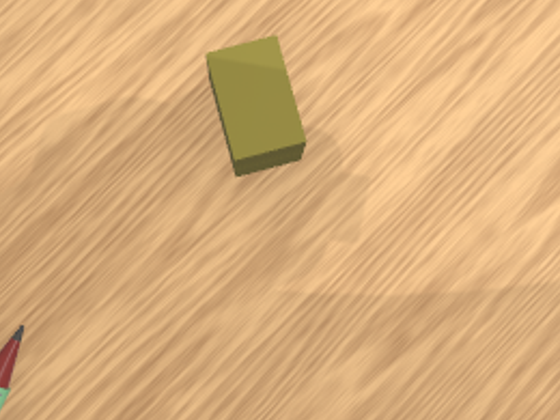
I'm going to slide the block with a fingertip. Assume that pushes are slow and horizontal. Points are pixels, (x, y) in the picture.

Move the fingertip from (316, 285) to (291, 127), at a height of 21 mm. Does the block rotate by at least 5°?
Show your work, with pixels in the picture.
In the picture, it goes mostly up.
The center of mass is at (255, 109).
The push's line passes right of the center of mass.
Pushing up, right of the center of mass, turns it counterclockwise.
Answer: Yes.
